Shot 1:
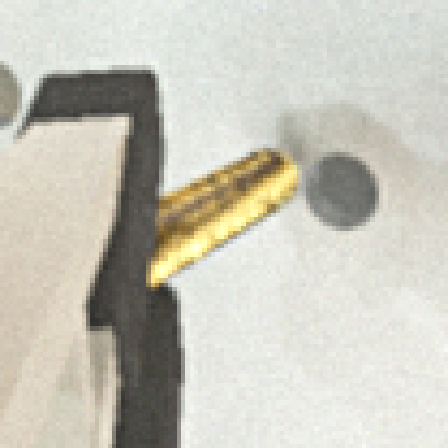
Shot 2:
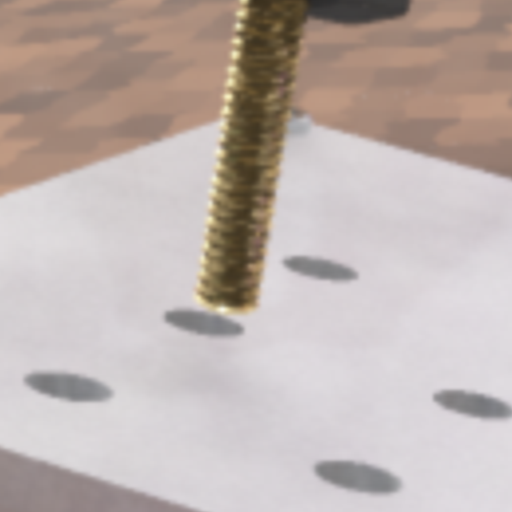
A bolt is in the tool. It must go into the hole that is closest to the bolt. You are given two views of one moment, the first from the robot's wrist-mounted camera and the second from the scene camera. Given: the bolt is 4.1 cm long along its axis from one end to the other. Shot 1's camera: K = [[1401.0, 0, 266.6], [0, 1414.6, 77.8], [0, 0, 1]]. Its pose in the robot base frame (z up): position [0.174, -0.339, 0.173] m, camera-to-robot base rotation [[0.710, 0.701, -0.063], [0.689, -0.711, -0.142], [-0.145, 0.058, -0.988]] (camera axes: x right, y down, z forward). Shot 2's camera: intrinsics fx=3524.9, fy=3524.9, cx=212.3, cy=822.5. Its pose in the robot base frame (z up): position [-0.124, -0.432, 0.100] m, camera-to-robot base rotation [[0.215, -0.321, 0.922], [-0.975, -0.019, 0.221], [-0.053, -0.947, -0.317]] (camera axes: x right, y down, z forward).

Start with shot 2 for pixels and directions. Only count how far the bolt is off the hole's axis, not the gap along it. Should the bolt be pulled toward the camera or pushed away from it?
pushed

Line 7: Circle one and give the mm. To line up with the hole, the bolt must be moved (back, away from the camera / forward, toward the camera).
Back, away from the camera, 5.8 mm

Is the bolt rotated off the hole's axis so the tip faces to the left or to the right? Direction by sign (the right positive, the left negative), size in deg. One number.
1

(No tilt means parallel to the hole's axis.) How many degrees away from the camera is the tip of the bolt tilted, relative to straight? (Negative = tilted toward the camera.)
4°

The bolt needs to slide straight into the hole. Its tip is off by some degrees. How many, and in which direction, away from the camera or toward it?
4 degrees, away from the camera.
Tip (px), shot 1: (269, 178)
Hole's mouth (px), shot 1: (341, 191)
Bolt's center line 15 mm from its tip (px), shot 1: (201, 216)
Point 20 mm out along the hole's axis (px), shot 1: (268, 259)
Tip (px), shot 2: (226, 303)
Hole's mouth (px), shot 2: (203, 323)
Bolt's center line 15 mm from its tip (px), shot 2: (252, 137)
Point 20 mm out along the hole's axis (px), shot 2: (244, 102)
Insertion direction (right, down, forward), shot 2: [-0.18, 0.90, 0.41]
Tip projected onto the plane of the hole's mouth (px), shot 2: (218, 344)
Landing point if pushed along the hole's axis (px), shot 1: (283, 168)

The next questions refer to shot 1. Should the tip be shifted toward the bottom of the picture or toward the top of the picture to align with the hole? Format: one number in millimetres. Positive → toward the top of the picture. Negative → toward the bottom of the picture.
-1.7

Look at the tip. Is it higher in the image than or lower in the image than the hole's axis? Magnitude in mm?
1.7 mm higher
